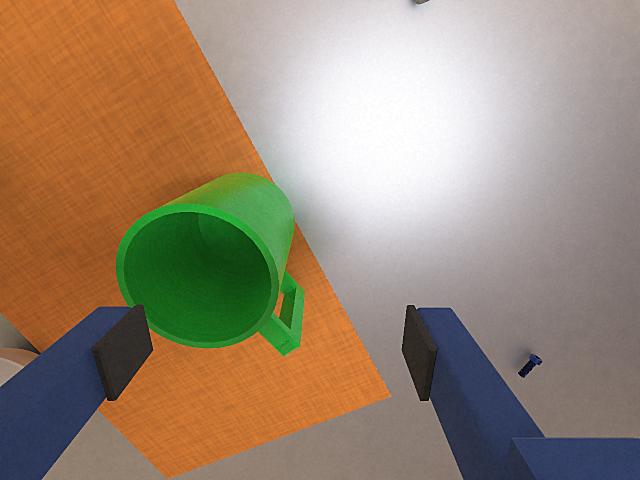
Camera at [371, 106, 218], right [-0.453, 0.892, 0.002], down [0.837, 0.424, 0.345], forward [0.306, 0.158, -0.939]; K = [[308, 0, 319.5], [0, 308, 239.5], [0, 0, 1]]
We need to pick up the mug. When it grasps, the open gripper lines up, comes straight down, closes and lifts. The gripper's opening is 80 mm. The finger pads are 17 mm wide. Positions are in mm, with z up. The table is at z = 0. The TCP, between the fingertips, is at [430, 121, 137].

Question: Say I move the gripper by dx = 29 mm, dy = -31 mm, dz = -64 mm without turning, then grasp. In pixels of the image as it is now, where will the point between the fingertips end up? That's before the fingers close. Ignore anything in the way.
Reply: [215, 271]

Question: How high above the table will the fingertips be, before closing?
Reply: 72 mm

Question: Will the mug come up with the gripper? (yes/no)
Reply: yes

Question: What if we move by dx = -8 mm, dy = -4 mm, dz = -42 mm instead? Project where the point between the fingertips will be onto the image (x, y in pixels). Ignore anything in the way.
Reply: [288, 251]

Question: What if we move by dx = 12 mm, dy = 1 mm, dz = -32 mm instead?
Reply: [277, 304]

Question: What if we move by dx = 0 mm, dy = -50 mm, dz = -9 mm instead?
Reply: [137, 251]

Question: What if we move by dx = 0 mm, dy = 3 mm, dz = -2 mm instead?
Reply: [287, 328]

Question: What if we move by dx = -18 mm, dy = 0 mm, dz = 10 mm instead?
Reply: [298, 301]

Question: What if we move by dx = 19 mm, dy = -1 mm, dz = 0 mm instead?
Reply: [251, 369]

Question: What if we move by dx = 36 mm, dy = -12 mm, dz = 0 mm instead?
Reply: [202, 393]

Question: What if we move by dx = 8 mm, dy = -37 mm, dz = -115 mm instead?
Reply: [243, 207]
